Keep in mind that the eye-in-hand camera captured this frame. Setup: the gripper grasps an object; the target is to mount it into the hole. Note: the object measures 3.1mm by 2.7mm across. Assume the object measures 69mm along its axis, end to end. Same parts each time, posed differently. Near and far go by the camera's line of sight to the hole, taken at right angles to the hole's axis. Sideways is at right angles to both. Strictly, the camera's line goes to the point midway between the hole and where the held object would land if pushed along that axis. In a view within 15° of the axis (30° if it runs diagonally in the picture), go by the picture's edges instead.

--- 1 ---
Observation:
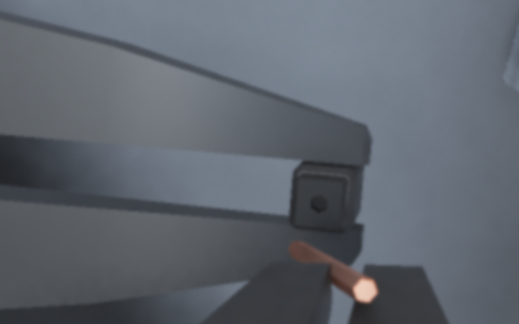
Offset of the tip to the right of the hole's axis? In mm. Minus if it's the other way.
-1
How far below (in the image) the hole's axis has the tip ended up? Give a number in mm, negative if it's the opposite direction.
3
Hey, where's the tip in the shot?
(296, 249)
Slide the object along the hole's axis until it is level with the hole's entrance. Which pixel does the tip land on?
(316, 222)
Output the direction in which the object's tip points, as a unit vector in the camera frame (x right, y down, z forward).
[-0.25, 0.01, 0.97]
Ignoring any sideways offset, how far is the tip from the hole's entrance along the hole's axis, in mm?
Hard to tell from nearly end-on: about 21 to 46 mm. A look from the side would settle it.

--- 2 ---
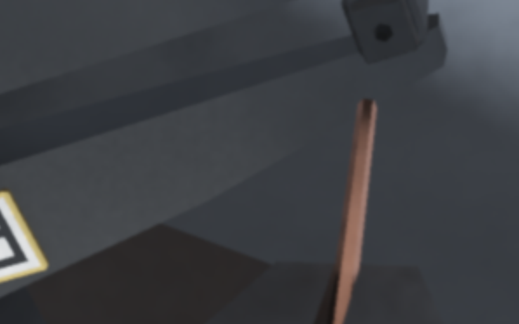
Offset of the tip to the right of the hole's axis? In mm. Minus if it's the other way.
-1
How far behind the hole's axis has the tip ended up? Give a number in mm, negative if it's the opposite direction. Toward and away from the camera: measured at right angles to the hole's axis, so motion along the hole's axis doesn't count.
10
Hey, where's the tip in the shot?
(367, 105)
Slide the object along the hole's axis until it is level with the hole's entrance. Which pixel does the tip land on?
(369, 85)
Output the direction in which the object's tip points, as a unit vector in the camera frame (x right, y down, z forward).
[-0.02, -0.47, 0.88]
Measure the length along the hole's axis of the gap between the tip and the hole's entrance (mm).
8 mm

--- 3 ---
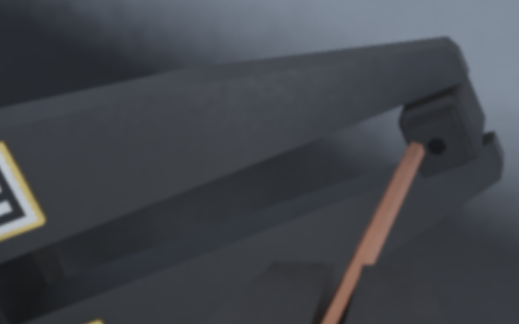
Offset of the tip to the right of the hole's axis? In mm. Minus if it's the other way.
-3
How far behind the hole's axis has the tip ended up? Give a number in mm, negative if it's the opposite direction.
-3
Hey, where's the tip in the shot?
(415, 150)
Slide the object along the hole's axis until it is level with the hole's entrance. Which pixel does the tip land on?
(422, 127)
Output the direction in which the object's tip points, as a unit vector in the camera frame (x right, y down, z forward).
[0.11, -0.32, 0.94]
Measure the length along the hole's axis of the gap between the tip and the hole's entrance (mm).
12 mm

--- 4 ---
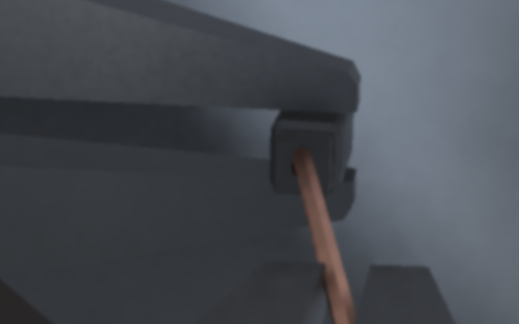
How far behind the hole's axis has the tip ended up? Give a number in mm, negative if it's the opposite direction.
-3
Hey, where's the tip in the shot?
(301, 154)
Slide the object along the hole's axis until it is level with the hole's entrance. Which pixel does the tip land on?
(301, 153)
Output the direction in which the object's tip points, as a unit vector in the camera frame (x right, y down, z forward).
[-0.21, -0.31, 0.93]
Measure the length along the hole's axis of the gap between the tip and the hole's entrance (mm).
0 mm

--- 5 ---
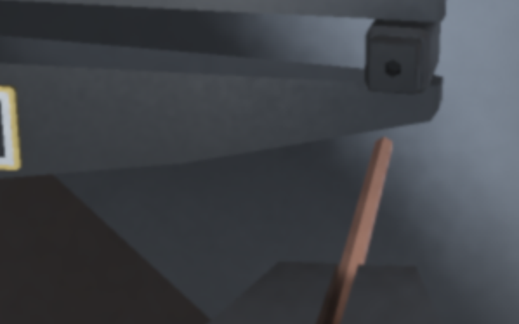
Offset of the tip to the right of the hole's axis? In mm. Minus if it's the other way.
5
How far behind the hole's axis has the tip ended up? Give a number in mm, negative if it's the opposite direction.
3
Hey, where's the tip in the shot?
(383, 145)
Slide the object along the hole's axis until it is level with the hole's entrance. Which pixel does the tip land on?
(407, 95)
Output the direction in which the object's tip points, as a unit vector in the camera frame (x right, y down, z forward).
[0.02, -0.34, 0.94]
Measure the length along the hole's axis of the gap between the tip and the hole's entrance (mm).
28 mm

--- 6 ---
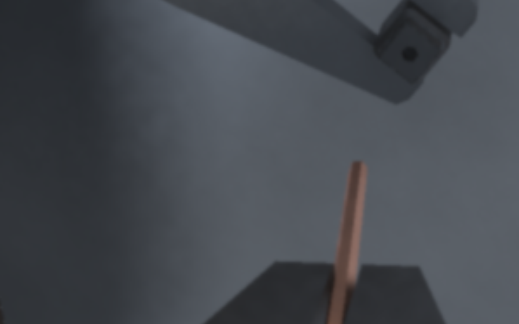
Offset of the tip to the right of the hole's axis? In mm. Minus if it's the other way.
-3
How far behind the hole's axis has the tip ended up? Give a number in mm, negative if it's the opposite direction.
7
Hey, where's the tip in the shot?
(358, 168)
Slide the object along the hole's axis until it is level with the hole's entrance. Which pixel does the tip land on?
(384, 82)
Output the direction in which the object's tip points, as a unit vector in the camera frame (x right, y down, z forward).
[-0.05, -0.26, 0.96]
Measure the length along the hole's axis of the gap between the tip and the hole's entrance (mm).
49 mm

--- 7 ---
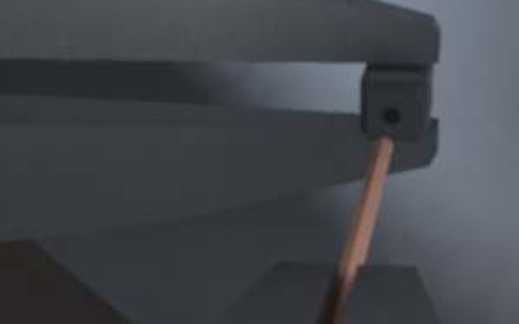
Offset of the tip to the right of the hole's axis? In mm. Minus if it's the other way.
0
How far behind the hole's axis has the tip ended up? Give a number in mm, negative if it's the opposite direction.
0
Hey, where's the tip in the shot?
(383, 145)
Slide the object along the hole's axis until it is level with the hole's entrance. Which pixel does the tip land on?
(391, 115)
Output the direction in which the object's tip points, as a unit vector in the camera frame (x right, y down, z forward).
[0.02, -0.34, 0.94]
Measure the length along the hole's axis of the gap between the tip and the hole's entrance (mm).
15 mm

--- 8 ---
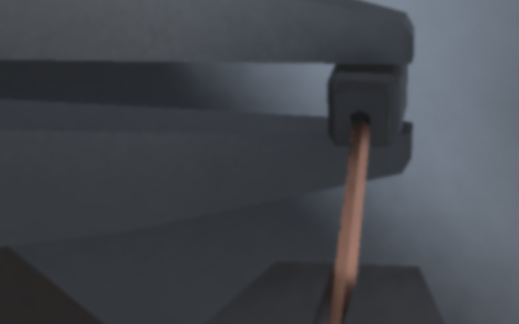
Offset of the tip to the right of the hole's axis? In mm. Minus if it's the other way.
1
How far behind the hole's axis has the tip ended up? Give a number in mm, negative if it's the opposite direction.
1
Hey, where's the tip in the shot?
(361, 128)
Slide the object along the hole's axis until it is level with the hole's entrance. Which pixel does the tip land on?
(362, 126)
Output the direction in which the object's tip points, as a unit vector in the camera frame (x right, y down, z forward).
[-0.04, -0.40, 0.92]
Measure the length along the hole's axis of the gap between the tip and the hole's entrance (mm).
1 mm
